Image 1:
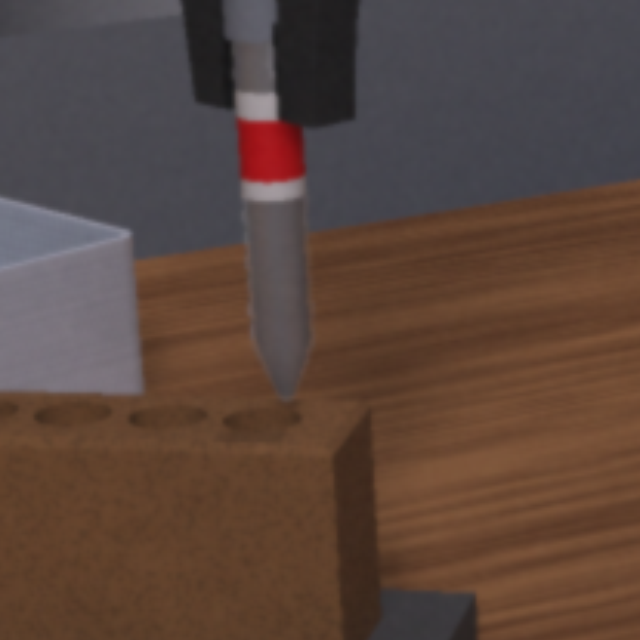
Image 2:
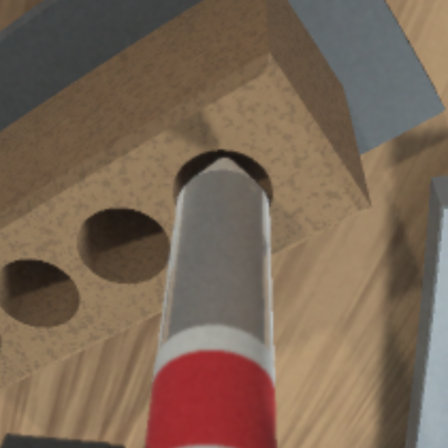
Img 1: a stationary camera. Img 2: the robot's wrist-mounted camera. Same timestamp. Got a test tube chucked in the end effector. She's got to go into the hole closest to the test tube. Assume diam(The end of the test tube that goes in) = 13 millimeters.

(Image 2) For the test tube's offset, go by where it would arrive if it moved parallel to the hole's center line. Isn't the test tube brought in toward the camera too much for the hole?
Yes
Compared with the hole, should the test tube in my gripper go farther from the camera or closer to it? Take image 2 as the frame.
It should go farther from the camera.
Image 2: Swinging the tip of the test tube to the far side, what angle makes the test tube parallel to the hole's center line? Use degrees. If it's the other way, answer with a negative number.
0
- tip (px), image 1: (286, 399)
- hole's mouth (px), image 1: (262, 419)
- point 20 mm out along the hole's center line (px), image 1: (256, 325)
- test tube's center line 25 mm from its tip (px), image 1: (279, 280)
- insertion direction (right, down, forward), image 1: [0.03, 0.93, 0.35]
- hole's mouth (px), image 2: (222, 193)
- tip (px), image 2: (224, 167)
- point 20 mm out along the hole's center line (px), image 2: (218, 270)
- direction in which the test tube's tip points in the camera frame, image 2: [0.02, -0.55, 0.83]
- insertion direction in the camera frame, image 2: [0.02, -0.55, 0.83]
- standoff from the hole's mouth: 2.8 mm
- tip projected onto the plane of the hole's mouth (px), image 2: (225, 157)
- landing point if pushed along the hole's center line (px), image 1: (287, 412)
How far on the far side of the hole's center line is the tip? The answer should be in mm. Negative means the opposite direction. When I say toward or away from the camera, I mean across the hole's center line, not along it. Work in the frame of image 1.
+4.0
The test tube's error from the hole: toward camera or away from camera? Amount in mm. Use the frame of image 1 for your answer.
Away from camera, 4.0 mm.
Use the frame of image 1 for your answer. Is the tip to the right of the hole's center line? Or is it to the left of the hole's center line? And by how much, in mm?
5.3 mm right
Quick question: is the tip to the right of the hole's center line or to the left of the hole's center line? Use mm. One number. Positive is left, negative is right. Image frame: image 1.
-5.3
